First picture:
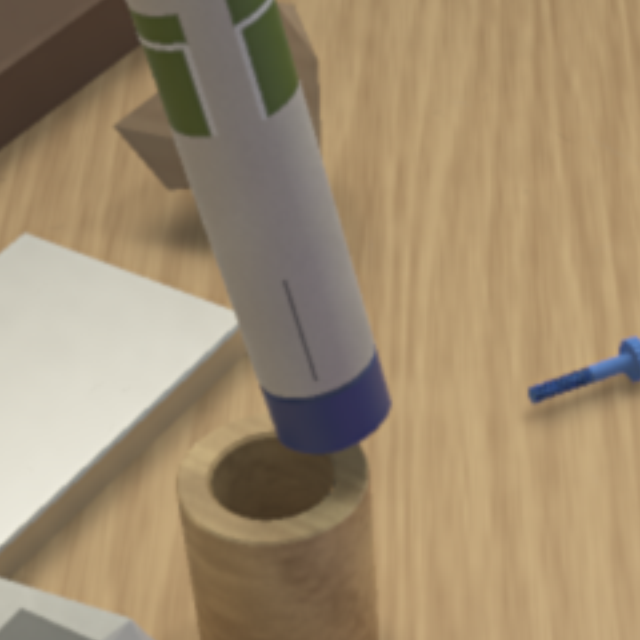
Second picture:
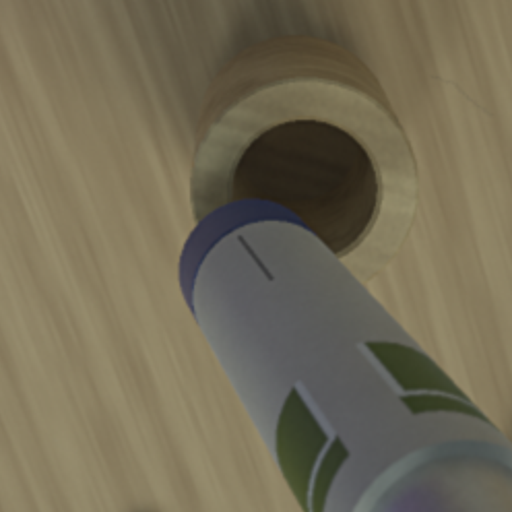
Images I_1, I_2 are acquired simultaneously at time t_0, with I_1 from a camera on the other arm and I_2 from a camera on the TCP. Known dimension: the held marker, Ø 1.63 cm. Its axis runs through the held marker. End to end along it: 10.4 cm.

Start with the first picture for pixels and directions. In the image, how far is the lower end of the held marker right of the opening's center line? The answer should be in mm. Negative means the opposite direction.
+9.2

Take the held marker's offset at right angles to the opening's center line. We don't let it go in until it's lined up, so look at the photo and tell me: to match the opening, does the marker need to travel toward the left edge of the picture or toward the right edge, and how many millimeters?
Toward the left edge, 9.2 mm

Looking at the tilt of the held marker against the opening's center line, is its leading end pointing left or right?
Right

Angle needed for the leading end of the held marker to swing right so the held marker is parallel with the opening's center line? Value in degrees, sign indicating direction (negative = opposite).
-11

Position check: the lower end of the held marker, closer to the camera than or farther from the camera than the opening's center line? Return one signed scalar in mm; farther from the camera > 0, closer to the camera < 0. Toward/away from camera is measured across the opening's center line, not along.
+3.9

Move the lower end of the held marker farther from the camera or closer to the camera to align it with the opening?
Closer

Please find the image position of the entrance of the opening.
(272, 474)

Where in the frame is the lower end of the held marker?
(334, 420)

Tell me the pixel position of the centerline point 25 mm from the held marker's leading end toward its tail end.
(285, 266)

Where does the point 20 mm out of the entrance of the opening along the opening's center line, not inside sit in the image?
(259, 360)

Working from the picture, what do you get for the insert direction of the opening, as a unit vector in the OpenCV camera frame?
[0.11, 0.65, 0.75]

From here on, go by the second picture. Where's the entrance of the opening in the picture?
(304, 192)

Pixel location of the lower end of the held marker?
(246, 265)

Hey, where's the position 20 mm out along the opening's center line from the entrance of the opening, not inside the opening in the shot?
(312, 240)

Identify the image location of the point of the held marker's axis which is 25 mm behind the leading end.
(300, 338)

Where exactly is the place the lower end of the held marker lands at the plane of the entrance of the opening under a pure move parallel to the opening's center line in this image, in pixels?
(246, 252)

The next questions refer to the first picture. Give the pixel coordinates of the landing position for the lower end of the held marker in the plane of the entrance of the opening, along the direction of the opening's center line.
(336, 449)
